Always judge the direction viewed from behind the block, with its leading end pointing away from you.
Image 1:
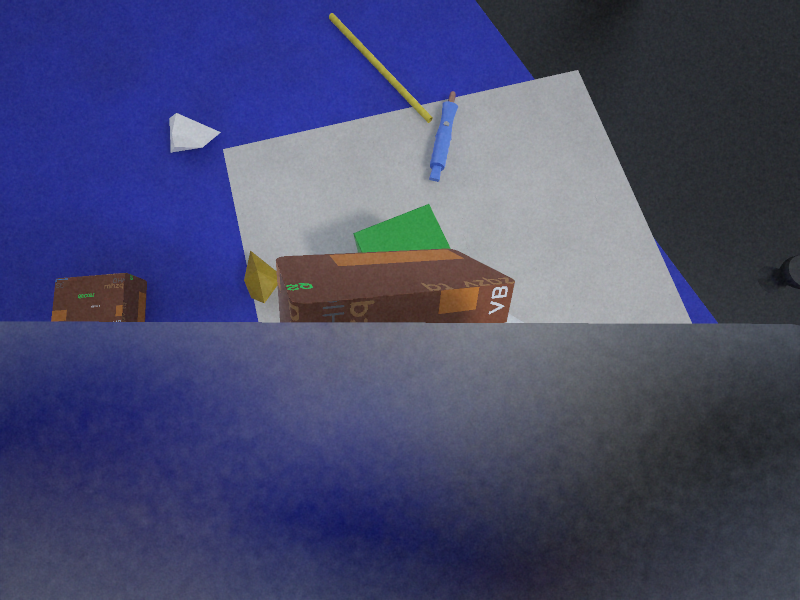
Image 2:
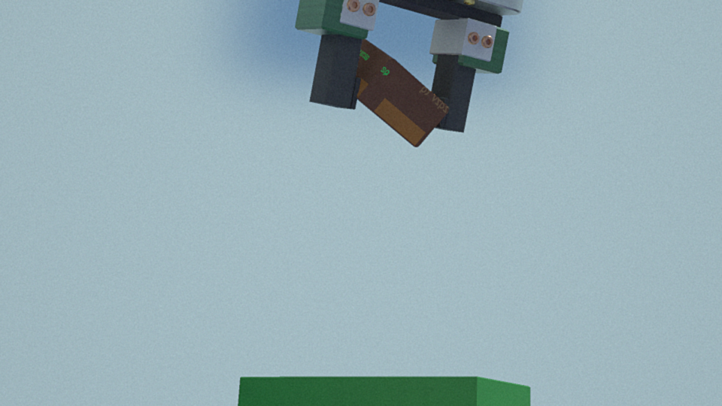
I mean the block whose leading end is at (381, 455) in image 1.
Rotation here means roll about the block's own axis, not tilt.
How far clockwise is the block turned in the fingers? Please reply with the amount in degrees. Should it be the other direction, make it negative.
-24

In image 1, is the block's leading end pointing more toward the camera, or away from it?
Away
